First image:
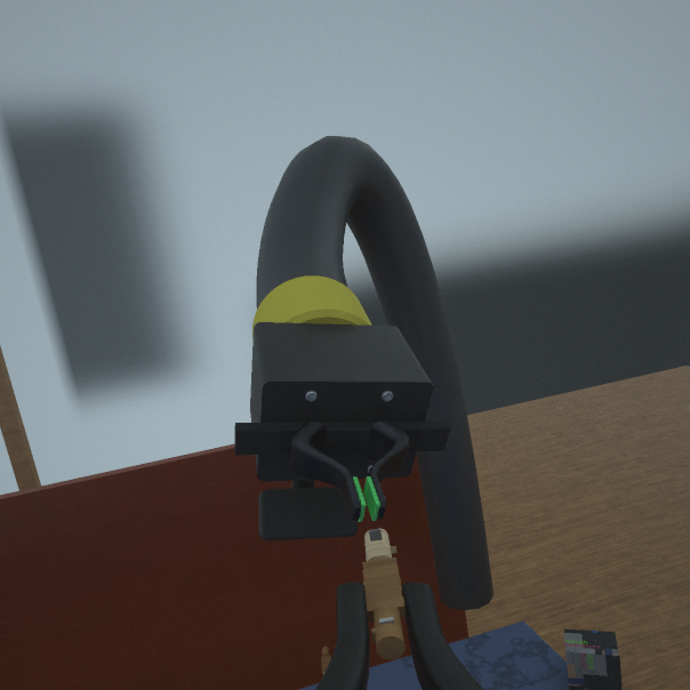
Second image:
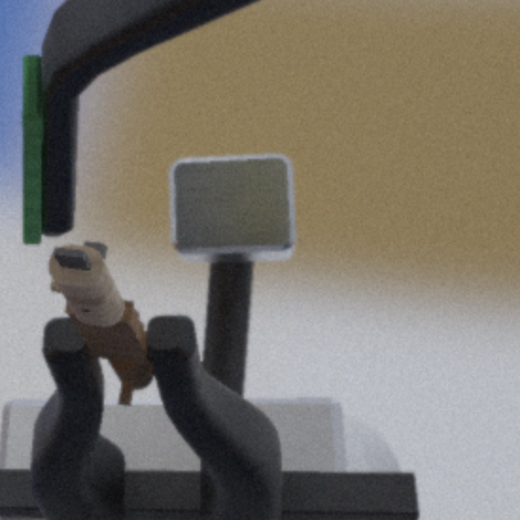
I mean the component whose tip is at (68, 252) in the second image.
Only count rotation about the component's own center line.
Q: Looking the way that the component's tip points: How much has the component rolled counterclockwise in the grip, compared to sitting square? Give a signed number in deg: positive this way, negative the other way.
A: +10
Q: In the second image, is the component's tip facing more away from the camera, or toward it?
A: Toward
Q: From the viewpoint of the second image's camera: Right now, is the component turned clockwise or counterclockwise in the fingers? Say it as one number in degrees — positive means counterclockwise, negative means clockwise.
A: -10
